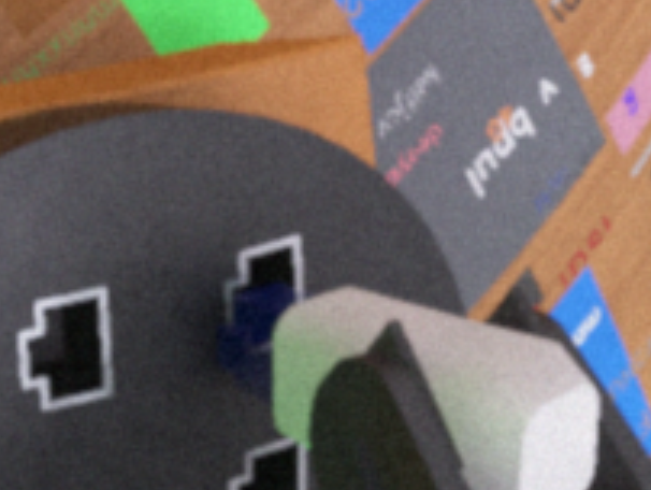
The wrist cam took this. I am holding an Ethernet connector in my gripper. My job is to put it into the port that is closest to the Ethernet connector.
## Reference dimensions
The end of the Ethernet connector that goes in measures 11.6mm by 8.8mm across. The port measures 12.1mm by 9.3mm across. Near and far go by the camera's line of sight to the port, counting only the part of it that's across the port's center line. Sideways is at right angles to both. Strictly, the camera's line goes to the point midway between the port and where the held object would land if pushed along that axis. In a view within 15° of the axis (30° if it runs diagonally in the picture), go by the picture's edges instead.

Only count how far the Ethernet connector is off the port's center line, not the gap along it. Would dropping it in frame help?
No
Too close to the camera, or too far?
Too close.
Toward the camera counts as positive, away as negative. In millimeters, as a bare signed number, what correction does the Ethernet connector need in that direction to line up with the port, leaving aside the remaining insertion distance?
-0.8
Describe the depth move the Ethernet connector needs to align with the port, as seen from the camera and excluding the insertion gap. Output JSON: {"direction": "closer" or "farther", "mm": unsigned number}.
{"direction": "farther", "mm": 0.8}
